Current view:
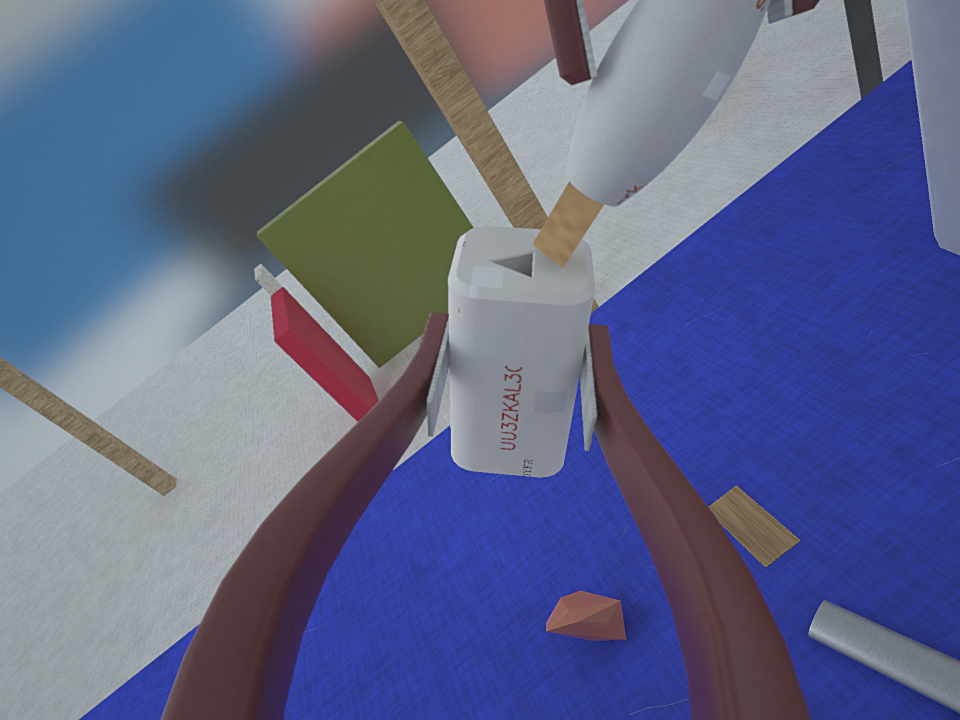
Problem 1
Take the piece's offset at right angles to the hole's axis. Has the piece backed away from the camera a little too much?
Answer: Yes
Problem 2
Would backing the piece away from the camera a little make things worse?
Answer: Yes
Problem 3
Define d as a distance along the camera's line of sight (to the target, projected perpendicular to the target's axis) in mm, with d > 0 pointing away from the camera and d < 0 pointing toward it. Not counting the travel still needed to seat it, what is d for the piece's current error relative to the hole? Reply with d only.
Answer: 2
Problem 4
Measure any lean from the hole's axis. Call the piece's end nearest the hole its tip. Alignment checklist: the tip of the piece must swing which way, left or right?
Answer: right
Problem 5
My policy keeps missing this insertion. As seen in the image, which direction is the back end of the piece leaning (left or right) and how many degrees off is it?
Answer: Right, 23 degrees
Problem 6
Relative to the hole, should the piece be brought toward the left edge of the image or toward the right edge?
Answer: It should be brought toward the left edge.
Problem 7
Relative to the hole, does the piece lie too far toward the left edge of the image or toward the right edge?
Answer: It lies too far toward the right edge.
